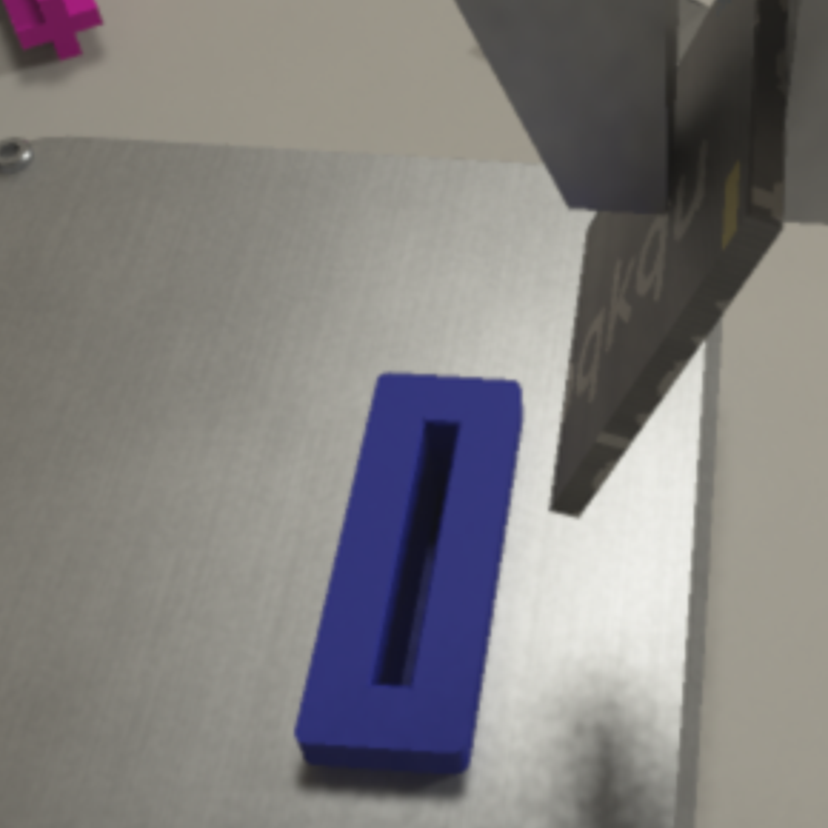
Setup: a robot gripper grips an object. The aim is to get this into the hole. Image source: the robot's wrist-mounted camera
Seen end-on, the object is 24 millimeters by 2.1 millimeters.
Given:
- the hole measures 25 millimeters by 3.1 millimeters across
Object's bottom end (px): [582, 365]
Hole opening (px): [417, 545]
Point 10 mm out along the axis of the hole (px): [404, 482]
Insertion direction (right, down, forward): [-0.03, 0.67, 0.74]
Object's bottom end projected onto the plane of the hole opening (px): [591, 578]
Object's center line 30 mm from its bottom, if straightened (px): [567, 45]

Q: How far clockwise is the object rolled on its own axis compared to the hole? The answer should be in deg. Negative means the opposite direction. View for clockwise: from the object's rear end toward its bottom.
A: 0

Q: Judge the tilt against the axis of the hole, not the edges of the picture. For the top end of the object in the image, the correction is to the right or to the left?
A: left

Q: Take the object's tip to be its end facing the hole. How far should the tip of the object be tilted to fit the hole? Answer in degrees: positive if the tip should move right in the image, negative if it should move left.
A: +20°

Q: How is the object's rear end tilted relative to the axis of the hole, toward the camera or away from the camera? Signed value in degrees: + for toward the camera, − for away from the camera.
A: 5

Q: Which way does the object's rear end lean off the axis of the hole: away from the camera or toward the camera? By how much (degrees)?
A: Toward, 5°

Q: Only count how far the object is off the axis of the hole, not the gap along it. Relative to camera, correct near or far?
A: Far
